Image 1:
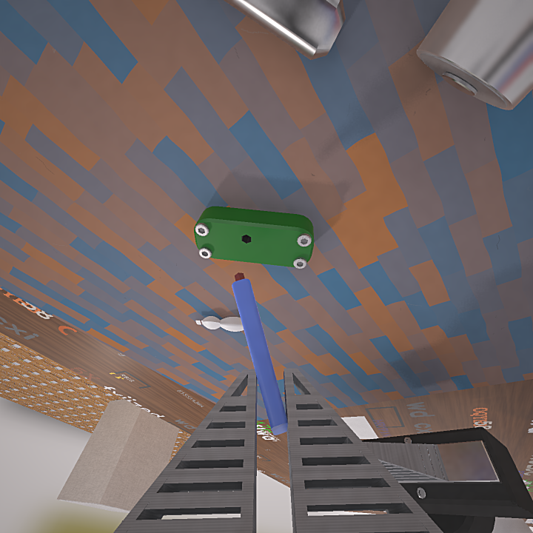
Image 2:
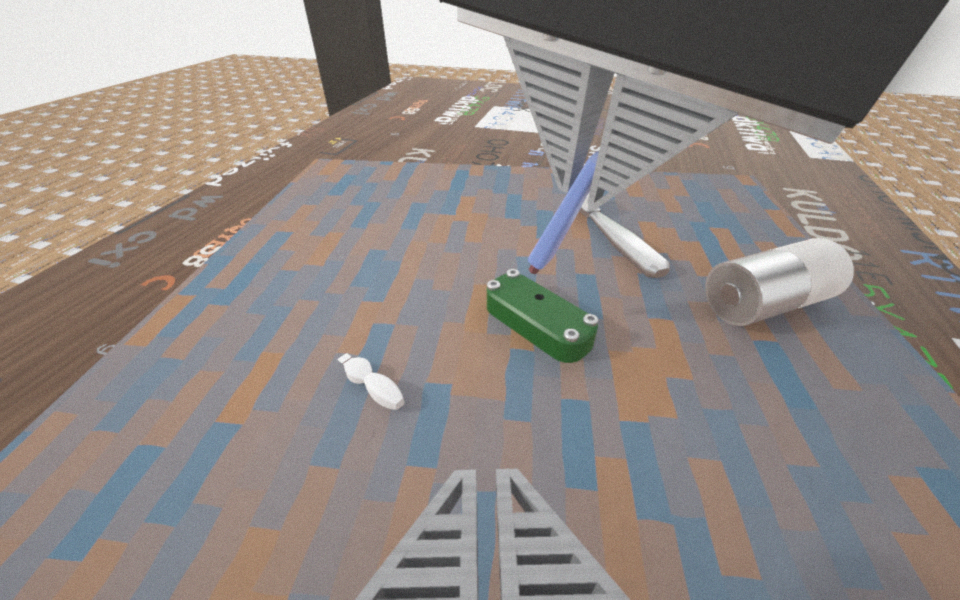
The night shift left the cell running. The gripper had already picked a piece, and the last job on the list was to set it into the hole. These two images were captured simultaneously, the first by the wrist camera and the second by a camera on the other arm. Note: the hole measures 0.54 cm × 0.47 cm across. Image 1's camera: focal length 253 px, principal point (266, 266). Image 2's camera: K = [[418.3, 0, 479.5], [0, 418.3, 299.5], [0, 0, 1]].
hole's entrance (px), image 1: (246, 239)
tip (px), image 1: (239, 276)
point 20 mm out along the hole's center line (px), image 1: (238, 264)
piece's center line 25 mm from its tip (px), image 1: (250, 318)
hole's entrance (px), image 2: (539, 296)
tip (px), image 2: (533, 270)
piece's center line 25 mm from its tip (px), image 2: (554, 234)
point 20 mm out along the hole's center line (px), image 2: (542, 264)
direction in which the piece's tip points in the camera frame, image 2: [-0.25, 0.55, 0.79]
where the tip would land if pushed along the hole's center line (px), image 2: (530, 303)
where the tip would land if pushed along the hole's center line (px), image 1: (246, 249)

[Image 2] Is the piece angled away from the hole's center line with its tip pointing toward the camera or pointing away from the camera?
away

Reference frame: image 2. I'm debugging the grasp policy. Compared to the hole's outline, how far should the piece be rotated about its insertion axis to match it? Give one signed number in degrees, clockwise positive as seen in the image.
12°

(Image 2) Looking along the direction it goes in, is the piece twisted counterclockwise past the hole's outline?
Yes.

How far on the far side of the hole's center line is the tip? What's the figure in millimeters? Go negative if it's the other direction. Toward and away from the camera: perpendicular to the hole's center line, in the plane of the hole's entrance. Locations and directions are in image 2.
-6

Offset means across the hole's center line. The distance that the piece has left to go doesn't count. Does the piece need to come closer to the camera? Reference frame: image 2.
No.

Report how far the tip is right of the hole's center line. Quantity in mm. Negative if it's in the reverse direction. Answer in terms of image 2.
-4

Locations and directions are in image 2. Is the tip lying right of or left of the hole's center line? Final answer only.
left

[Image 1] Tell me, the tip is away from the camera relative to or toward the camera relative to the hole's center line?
away

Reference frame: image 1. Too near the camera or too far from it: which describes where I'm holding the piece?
Too far from it.
